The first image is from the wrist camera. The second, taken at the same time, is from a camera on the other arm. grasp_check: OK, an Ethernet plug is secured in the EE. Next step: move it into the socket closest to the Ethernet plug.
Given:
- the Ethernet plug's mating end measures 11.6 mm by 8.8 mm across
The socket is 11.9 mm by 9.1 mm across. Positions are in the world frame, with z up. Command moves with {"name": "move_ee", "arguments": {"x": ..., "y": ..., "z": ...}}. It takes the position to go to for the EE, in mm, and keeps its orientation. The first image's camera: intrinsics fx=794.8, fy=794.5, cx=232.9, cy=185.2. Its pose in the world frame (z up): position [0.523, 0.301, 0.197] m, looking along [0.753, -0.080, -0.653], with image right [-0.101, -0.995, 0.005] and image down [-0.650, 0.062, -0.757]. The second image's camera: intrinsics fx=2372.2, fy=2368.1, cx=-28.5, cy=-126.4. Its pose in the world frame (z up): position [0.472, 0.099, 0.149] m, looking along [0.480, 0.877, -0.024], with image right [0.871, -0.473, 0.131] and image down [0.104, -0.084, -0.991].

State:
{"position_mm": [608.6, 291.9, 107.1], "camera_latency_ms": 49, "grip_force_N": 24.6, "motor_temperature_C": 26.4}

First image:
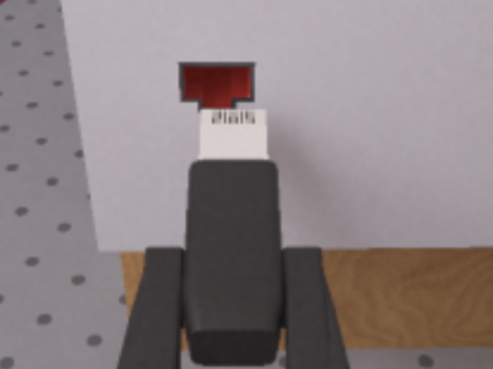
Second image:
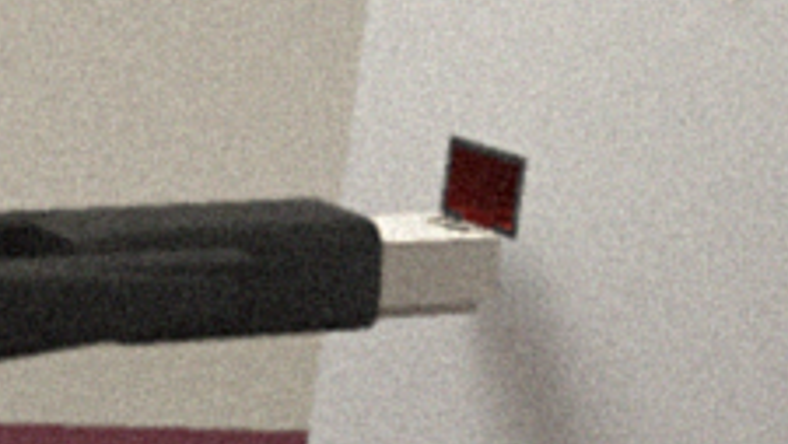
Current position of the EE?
[608.6, 291.9, 107.1]
